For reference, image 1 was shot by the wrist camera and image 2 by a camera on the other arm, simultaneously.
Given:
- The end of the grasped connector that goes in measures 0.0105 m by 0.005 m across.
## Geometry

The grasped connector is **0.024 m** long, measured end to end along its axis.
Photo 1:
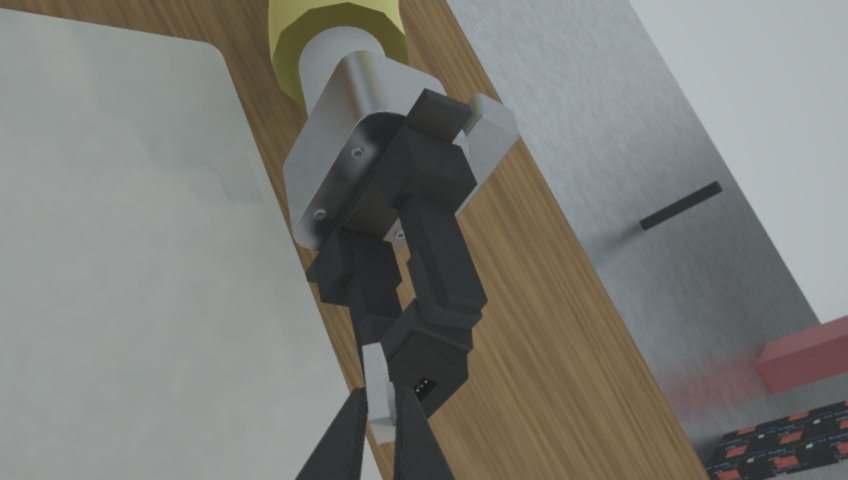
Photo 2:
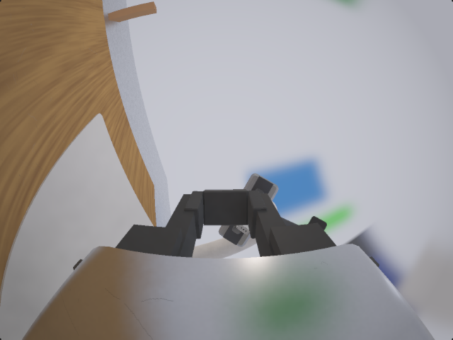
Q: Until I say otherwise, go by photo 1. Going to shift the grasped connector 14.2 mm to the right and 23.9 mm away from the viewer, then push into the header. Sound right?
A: Not yet. Tilt the grasped connector's back end 9° to the left and 4° toward the viewer, pivoting on its tip. Roll it 39° clockwise, as seen from its back end. Then make that move, and guide it straight in.
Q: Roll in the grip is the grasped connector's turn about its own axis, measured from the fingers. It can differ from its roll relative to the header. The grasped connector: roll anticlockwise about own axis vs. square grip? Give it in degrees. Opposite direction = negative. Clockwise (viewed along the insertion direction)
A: 8
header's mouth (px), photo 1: [421, 390]
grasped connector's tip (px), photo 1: [374, 354]
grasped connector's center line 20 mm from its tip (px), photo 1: [381, 417]
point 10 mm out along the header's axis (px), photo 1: [421, 417]
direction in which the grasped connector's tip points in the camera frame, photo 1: [-0.15, -0.68, 0.72]
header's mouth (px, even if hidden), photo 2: [225, 202]
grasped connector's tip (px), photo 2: [243, 229]
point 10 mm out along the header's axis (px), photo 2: [225, 200]
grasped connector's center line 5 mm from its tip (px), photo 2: [243, 226]
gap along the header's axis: 7.0 mm
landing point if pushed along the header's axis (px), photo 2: [244, 232]
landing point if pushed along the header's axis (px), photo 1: [376, 336]
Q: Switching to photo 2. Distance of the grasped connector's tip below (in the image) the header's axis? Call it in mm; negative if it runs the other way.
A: 23.6
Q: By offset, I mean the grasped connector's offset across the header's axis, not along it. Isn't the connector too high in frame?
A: No
